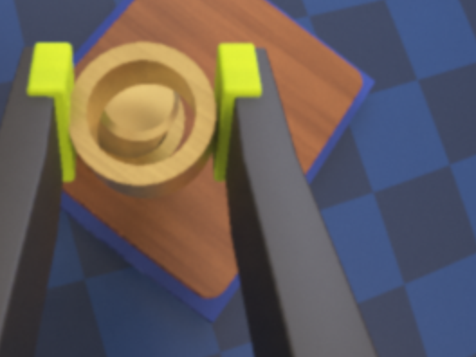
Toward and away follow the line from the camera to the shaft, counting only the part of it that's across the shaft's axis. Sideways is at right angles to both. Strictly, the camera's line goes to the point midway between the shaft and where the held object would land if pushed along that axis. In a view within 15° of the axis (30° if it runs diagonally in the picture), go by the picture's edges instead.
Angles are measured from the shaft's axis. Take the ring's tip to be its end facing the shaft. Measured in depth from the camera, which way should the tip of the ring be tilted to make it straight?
Toward the camera

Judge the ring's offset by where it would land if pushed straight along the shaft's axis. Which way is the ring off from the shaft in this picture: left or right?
right

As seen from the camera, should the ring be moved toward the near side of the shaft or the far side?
far

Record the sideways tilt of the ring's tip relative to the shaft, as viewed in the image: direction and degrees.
Right, 12°

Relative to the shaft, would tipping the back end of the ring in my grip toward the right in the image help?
Yes

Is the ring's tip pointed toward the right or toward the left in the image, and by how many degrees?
Toward the right, 12°
